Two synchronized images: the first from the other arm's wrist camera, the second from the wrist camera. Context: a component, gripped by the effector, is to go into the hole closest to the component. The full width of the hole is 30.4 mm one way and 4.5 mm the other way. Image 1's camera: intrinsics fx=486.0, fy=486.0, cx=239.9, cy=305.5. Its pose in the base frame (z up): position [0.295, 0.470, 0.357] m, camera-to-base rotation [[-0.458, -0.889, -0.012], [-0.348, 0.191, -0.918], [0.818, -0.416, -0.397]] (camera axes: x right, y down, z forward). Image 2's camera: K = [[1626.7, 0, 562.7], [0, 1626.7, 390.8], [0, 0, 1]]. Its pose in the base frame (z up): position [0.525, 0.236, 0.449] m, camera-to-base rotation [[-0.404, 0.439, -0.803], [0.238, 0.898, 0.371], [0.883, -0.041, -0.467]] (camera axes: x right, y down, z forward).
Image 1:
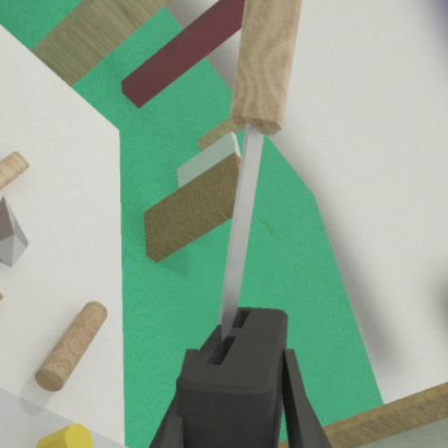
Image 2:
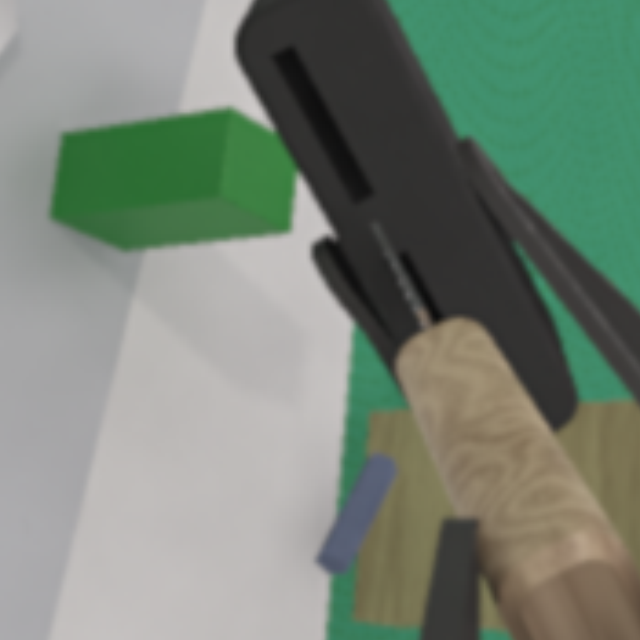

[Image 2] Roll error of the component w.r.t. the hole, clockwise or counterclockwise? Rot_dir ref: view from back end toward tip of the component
clockwise
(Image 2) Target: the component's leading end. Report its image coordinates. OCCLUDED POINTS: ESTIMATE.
[400, 277]
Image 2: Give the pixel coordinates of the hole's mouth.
[434, 324]
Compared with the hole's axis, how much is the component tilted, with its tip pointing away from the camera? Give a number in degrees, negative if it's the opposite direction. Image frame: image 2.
+2
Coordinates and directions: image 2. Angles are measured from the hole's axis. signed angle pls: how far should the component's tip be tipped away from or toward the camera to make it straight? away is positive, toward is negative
-2°
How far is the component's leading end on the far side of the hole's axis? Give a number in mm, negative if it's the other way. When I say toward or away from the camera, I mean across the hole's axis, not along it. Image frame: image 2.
-9.9
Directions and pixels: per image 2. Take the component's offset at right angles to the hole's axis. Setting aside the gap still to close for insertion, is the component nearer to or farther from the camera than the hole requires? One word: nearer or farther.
nearer
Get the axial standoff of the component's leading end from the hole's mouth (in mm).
0.8 mm
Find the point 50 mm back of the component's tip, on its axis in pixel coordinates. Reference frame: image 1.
[247, 187]
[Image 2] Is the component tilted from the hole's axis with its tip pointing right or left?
left
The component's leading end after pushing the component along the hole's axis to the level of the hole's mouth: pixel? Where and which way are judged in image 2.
[400, 276]
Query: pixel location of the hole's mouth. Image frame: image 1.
[222, 349]
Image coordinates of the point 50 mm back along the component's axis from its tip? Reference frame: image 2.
[441, 355]
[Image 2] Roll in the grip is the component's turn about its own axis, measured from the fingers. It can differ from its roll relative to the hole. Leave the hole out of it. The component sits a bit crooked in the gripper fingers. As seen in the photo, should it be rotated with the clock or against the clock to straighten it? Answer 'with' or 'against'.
with
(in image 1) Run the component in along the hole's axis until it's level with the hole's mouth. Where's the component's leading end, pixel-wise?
[225, 339]
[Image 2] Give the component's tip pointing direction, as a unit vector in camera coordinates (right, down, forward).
[-0.22, -0.31, 0.92]
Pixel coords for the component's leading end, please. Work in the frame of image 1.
[225, 336]
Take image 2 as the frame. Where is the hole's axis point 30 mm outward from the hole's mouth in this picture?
[439, 380]
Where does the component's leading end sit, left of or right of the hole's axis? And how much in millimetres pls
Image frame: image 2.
left, 5.6 mm
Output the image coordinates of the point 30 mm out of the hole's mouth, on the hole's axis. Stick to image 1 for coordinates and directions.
[224, 255]
